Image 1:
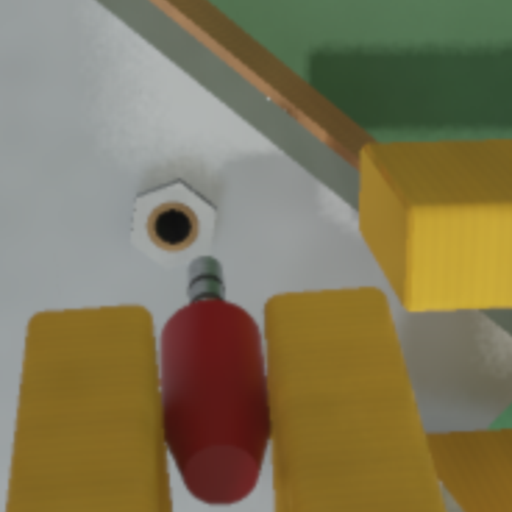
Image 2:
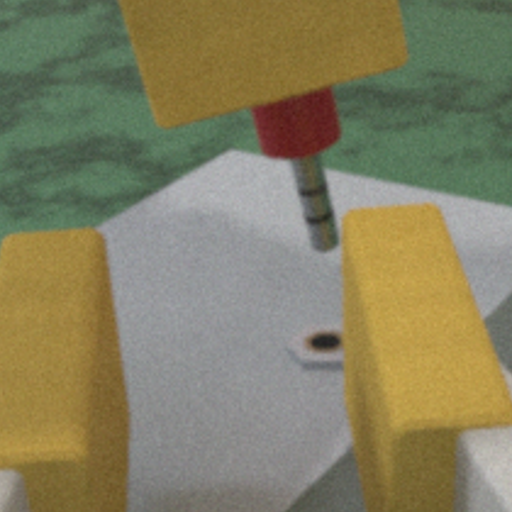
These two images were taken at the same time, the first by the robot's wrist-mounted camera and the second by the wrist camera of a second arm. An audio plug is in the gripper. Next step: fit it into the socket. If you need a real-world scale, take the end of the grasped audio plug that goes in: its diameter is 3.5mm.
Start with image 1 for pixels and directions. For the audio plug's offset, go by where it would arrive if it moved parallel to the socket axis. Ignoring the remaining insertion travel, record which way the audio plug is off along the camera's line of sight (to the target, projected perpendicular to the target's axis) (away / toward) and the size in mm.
Toward, 0.9 mm
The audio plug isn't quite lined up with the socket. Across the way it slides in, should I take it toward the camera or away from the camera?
away
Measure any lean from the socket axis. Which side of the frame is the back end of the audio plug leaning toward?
Right
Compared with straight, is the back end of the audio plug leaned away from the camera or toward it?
Away from the camera
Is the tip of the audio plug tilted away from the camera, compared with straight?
No
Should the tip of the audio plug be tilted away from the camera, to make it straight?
Yes
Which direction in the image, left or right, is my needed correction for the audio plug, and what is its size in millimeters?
Left, 3.5 mm
